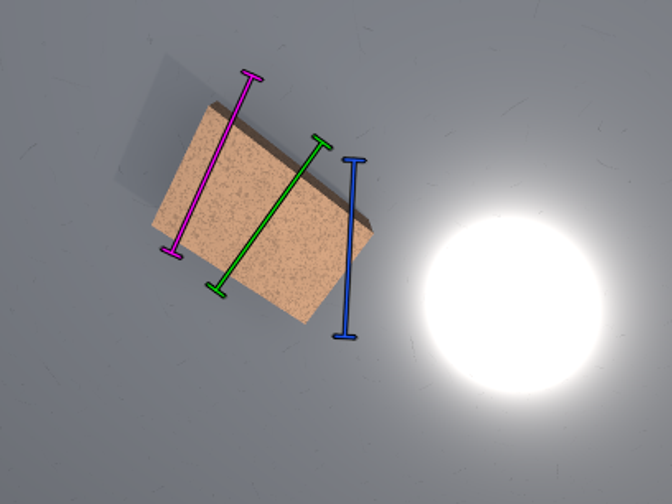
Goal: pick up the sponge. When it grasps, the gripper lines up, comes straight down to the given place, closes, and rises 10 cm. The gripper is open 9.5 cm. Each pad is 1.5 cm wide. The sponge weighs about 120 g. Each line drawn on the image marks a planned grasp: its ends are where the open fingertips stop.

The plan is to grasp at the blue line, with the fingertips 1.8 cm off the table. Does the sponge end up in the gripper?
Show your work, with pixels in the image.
Open fingertips: (344, 336) and (354, 160)
Way in: clear.
The fingers overlap it by 0.9 cm from their tips.
They meet a corner or a slope.
That's too steep for friction to hold.
Answer: No
